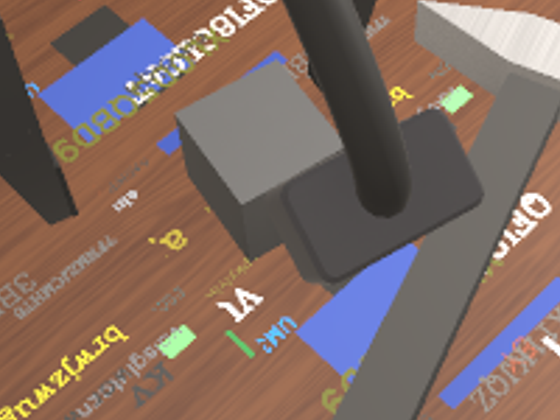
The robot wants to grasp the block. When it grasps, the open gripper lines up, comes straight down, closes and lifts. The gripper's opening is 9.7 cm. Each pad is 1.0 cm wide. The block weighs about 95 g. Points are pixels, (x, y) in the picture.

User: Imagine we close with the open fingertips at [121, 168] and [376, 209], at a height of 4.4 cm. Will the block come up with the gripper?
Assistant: No
